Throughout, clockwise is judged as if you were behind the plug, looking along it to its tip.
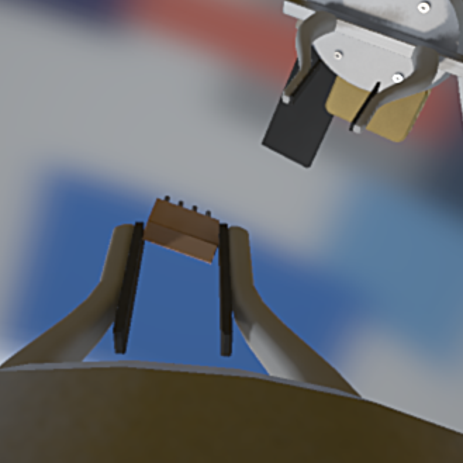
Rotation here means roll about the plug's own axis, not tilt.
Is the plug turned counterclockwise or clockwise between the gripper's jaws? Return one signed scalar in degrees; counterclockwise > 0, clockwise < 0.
-19
